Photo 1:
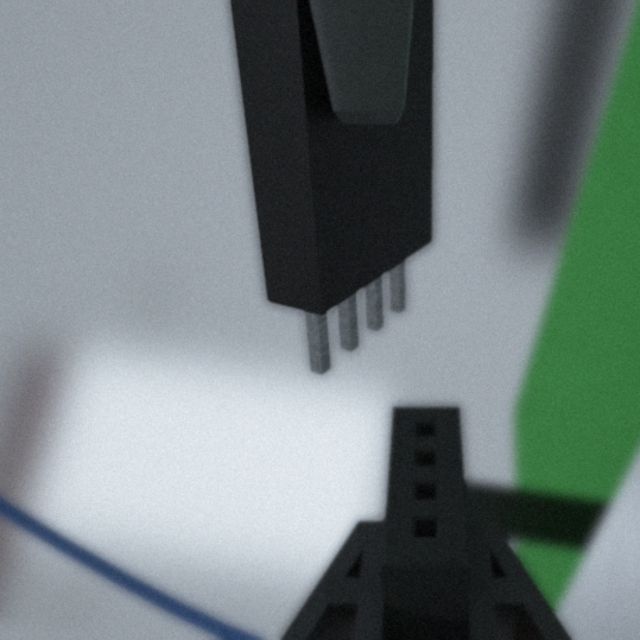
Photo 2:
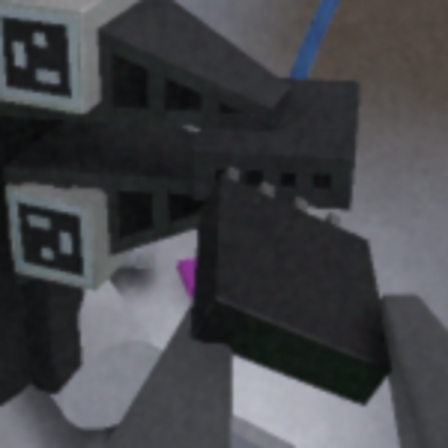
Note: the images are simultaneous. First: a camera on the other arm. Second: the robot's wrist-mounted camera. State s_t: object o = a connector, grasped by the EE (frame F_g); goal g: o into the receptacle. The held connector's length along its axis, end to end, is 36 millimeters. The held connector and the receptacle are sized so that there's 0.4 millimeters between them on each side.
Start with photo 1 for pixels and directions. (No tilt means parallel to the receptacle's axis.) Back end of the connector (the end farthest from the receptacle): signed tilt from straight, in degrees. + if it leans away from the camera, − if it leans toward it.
8°
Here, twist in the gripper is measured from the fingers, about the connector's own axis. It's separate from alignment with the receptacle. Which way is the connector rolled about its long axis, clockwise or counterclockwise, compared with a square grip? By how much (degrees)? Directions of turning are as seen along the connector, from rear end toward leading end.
clockwise, 27°
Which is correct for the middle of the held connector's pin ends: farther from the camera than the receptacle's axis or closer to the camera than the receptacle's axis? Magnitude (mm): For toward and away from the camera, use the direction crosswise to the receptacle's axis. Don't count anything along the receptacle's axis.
farther, 3.8 mm
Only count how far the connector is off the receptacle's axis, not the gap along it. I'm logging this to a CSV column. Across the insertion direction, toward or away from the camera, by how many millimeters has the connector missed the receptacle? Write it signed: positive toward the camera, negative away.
-3.8
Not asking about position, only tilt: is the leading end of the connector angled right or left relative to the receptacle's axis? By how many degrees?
left, 1°
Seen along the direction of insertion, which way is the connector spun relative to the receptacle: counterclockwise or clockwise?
It's spun clockwise.
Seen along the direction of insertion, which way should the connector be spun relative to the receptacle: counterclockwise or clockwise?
It should be spun counterclockwise.
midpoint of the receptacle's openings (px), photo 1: (426, 473)
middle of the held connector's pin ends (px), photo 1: (363, 337)
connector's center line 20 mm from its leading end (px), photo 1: (353, 148)
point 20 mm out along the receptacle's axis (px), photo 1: (426, 335)
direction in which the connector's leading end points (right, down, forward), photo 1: [0.00, 0.90, 0.44]
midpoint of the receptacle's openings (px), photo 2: (271, 180)
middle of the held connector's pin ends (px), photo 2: (282, 195)
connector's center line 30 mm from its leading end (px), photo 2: (291, 325)
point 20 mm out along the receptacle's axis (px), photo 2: (254, 247)
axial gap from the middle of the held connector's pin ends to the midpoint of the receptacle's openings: 17.3 mm
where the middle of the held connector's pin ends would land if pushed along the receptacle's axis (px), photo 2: (294, 141)
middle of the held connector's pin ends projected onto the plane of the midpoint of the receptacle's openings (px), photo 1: (371, 452)
